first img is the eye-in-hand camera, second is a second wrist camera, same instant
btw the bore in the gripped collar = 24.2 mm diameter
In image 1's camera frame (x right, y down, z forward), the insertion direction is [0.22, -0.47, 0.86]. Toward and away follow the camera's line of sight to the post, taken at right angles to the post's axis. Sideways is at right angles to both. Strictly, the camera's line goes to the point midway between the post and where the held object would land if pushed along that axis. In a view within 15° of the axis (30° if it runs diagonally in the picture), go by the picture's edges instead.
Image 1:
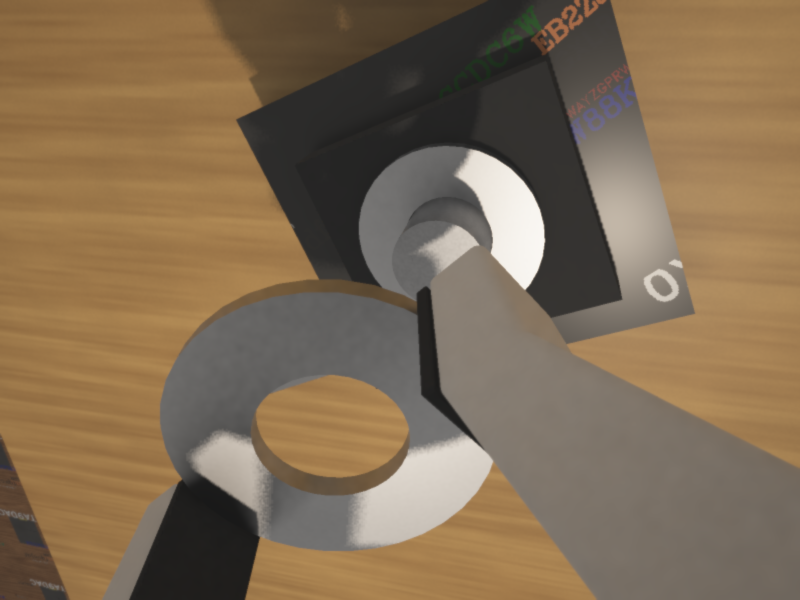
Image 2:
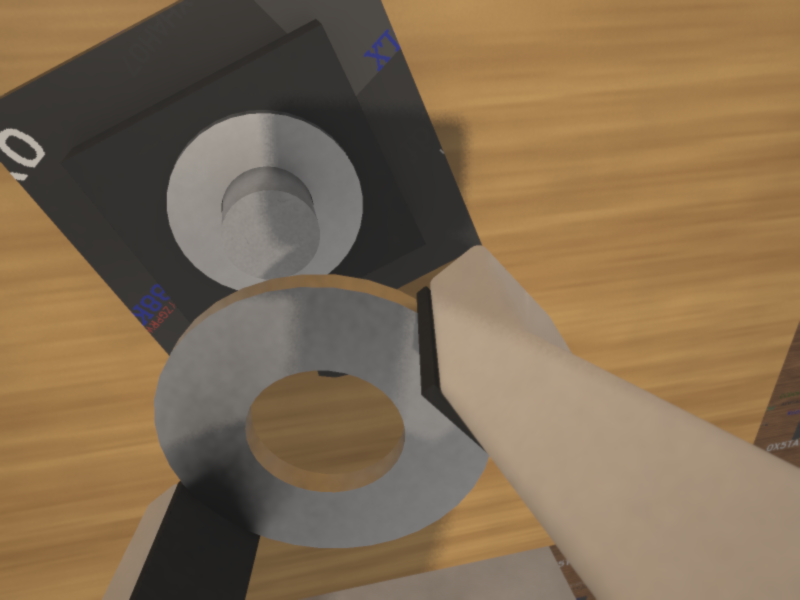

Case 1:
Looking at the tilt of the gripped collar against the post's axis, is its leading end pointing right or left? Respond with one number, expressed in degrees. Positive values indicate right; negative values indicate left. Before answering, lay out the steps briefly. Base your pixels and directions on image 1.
Leading end at (333, 421)
10 mm back along its center line: (326, 468)
If it were straight, that would be at (311, 465)
The difference has a component of 14.9 px right
At about 6.95 px/mm, that's 14.9 / 6.95 = 2.1 mm
Its back end leans asin(2.1 / 10) = 12° that way, so its leading end points left
=> -12
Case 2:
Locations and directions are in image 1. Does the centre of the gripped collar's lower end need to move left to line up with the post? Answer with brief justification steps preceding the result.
Leading end at (333, 421), post at (437, 265)
Gap along the axis ≈ 65.8 mm
Pushed straight on, it lands at (416, 254)
Its miss has a component of 24.3 px left
Scale that way ≈ 4.0 px/mm
Offset = 24.3 / 4.0 = 6.1 mm
=> No
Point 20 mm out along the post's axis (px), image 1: (422, 303)
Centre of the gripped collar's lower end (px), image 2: (328, 417)
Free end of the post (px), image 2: (271, 236)
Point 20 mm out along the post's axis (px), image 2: (275, 274)
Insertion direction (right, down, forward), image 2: [-0.22, -0.49, 0.84]
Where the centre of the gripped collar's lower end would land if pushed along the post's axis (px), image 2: (295, 243)
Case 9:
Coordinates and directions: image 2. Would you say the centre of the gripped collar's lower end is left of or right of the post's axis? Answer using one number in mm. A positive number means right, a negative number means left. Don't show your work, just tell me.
5.4
